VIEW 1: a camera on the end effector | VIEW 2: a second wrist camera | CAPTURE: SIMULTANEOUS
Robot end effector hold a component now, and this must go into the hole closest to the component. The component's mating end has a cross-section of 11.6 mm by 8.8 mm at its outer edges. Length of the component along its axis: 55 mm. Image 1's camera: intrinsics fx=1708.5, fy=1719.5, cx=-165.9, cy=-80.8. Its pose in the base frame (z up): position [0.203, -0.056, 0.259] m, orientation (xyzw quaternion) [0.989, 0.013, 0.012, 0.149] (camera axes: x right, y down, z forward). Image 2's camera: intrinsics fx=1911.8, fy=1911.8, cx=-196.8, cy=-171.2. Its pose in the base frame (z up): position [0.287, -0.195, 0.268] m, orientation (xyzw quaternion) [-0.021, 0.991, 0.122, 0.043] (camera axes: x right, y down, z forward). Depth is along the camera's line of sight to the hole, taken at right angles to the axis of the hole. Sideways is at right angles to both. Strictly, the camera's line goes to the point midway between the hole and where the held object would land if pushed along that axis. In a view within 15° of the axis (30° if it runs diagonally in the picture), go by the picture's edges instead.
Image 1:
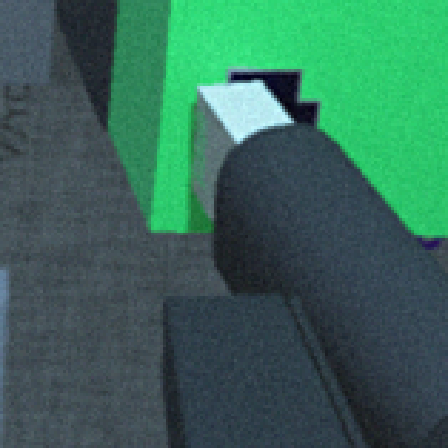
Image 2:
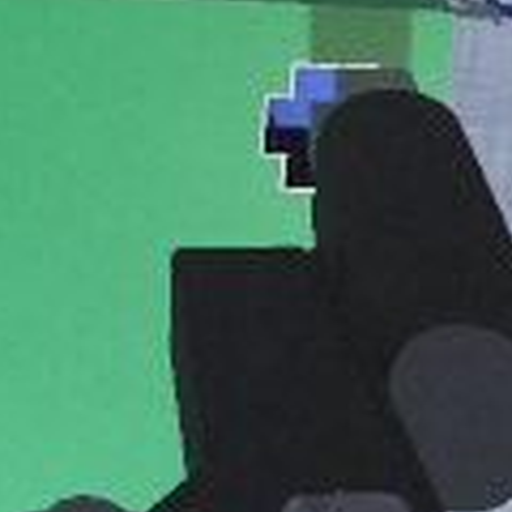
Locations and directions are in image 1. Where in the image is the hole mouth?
(259, 126)

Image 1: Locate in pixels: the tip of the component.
(225, 134)

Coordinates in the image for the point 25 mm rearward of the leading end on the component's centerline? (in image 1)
(316, 264)

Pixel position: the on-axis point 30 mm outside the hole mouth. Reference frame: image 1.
(349, 270)

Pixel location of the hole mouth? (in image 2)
(328, 129)

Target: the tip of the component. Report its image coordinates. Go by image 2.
(370, 127)

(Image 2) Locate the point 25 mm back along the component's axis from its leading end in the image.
(404, 235)

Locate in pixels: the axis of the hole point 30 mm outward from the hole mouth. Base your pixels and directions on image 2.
(396, 280)

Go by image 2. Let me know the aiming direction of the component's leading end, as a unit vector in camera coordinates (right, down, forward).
[0.18, -0.19, 0.96]

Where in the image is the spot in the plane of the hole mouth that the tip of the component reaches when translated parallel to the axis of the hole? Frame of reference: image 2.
(368, 124)

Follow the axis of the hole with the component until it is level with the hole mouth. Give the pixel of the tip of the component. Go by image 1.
(223, 132)

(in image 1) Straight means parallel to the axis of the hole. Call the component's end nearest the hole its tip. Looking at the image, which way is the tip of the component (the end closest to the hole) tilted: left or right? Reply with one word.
left

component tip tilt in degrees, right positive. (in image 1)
-3.0

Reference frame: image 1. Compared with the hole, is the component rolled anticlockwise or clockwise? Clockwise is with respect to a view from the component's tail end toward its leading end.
Anticlockwise

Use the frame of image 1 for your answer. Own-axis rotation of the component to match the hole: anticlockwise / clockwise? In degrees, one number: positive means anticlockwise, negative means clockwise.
-3.4

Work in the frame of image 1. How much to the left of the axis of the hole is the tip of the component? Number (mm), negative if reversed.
3

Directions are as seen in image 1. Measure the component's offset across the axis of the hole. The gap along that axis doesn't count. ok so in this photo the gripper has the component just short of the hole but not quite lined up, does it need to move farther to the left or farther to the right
farther to the right

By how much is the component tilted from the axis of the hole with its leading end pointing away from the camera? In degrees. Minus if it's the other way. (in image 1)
-5.0

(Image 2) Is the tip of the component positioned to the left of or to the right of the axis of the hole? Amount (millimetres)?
4 mm right
